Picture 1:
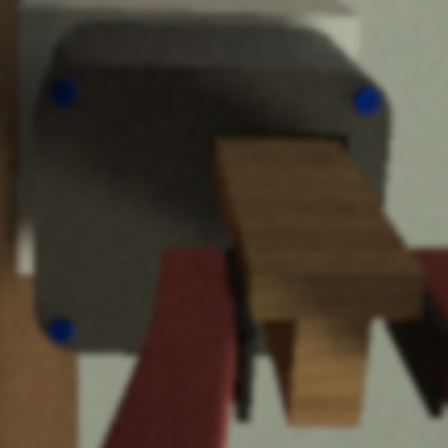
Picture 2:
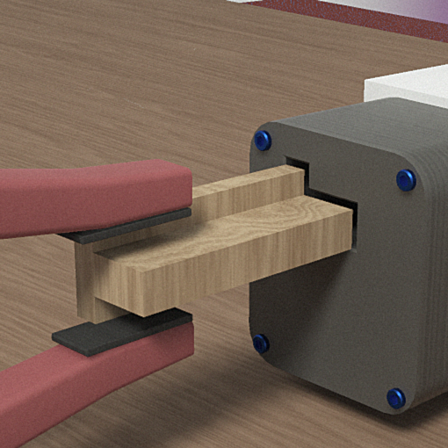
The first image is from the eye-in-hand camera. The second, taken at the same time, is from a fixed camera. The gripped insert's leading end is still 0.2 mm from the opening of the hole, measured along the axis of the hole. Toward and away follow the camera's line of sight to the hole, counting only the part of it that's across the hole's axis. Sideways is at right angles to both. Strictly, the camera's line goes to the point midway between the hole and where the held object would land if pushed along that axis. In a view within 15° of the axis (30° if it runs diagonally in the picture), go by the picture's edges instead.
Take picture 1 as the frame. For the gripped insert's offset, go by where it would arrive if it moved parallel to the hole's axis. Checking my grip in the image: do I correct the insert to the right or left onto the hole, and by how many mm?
Right, 0.6 mm
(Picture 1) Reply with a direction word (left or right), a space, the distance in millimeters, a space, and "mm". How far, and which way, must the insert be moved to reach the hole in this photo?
right 0.6 mm
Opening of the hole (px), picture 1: [277, 198]
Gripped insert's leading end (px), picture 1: [273, 197]
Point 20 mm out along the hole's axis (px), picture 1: [292, 236]
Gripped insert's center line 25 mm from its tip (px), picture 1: [291, 246]
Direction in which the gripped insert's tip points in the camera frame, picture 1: [-0.02, -0.16, 0.99]
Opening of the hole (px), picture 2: [318, 215]
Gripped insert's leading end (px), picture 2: [317, 218]
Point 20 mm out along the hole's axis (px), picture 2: [260, 232]
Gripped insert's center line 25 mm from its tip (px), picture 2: [243, 240]
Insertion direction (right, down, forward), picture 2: [0.64, -0.23, 0.74]
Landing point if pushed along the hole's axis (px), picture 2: [318, 218]
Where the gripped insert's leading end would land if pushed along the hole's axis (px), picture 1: [273, 197]
